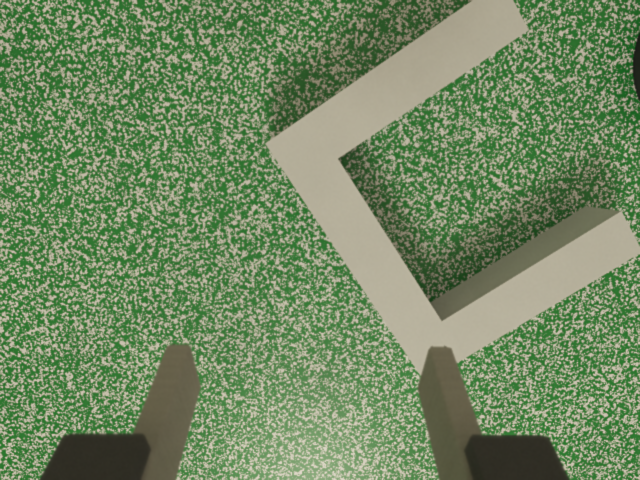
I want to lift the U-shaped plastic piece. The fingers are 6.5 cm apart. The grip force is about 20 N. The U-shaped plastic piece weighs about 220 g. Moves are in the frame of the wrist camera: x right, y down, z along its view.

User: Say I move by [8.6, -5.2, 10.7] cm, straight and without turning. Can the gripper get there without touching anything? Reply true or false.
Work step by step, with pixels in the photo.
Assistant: Path of the gripper's tip: [310, 363] to [466, 212]
Height above the table: 11.4 cm to 0.1 cm
After 11.1 cm, a finger hits the U-shaped plastic piece at [368, 247].
Answer: false
